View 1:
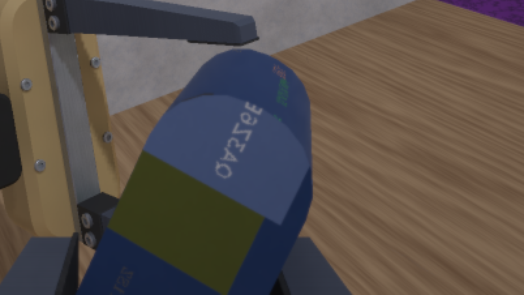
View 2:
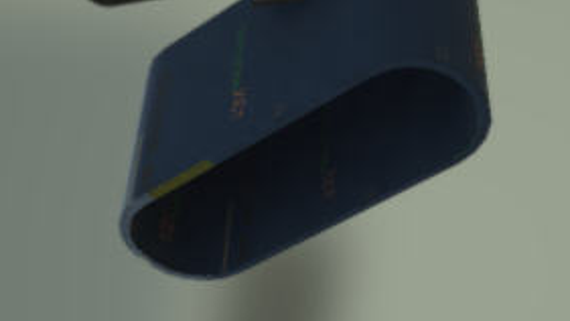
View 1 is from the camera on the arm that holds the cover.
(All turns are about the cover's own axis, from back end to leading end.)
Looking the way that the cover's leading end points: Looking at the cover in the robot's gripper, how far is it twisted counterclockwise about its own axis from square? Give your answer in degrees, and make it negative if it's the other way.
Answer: -24.7

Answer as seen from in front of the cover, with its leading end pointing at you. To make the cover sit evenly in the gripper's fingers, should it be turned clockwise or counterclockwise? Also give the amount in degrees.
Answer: clockwise, 24.7°

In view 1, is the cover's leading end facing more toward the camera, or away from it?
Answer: away

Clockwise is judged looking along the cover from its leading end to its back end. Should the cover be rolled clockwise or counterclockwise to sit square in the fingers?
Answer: clockwise
